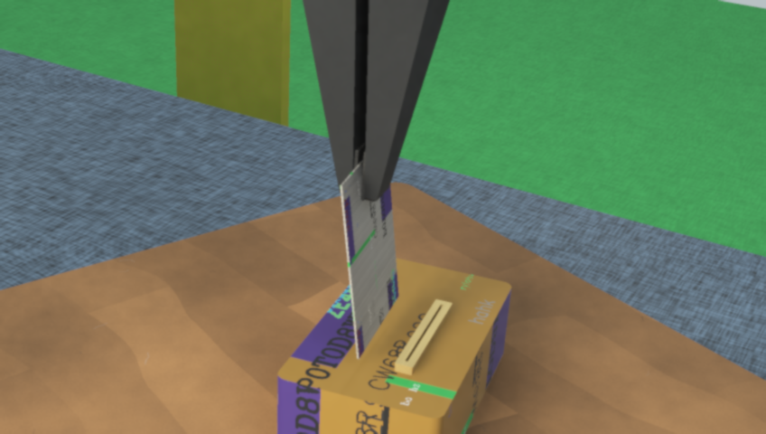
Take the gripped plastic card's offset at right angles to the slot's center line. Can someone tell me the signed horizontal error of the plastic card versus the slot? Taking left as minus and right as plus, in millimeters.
-21.6 mm
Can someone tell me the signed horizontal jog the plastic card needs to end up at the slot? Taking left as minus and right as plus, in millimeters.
+21.6 mm
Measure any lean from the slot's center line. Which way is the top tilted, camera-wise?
Toward the camera.
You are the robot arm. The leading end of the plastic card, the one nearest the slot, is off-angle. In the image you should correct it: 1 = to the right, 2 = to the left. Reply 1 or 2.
2
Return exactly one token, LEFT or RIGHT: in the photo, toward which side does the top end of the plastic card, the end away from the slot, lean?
LEFT
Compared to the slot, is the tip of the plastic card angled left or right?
Right.
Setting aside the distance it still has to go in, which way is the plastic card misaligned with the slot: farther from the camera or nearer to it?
Nearer
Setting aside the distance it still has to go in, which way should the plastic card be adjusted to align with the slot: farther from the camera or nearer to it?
Farther
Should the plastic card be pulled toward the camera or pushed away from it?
pushed
